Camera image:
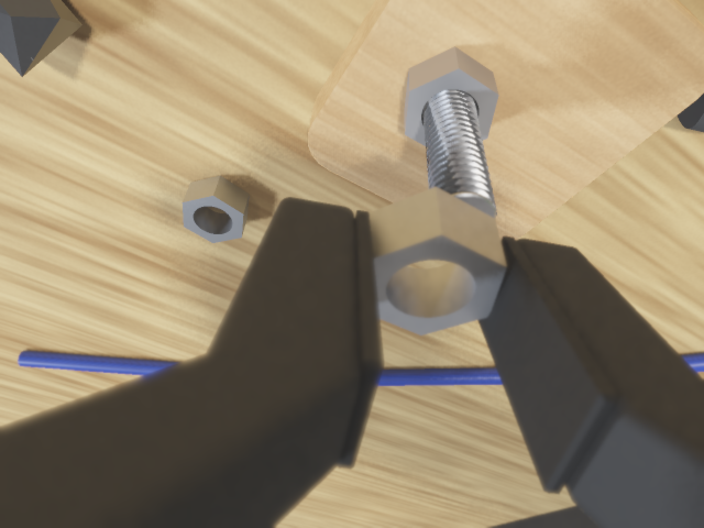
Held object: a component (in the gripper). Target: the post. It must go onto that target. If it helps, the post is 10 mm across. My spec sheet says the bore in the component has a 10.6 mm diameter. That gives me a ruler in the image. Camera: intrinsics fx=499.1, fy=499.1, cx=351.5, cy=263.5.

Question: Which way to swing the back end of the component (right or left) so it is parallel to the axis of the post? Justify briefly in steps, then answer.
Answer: Leading end at (425, 241)
10 mm back along its center line: (431, 300)
If it were straight, that would be at (429, 302)
The difference has a component of 2.3 px right
At about 8.55 px/mm, that's 2.3 / 8.55 = 0.3 mm
Its back end leans asin(0.3 / 10) = 2° that way, so its leading end points left
=> Left
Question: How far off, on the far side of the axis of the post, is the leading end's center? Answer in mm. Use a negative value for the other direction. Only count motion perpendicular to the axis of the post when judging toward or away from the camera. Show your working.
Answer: Leading end at (425, 241), post at (463, 219)
Gap along the axis ≈ 9.3 mm
Pushed straight on, it lands at (423, 194)
Its miss has a component of 28.9 px toward the camera
Scale that way ≈ 5.02 px/mm
Offset = 28.9 / 5.02 = 5.8 mm
=> -5.8
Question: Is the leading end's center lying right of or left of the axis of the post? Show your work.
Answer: Leading end at (425, 241), post at (463, 219)
Gap along the axis ≈ 9.3 mm
Pushed straight on, it lands at (423, 194)
Its miss has a component of 37.9 px left
Scale that way ≈ 6.93 px/mm
Offset = 37.9 / 6.93 = 5.5 mm
=> Left
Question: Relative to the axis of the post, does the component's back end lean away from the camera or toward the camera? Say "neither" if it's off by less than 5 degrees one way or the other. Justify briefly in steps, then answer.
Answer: If it were straight, the component would be seen about 46° from end-on
It's seen about 44° from end-on
Its back end leans 46 - 44 = 2° toward the camera, so its leading end points away from the camera
=> neither
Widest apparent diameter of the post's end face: 65 px
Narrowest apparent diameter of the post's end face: 46 px
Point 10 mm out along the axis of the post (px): (470, 269)
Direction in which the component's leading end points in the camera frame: [0.04, -0.73, 0.69]
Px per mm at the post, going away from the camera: 4.8
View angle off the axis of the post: 44 degrees
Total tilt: 3 degrees
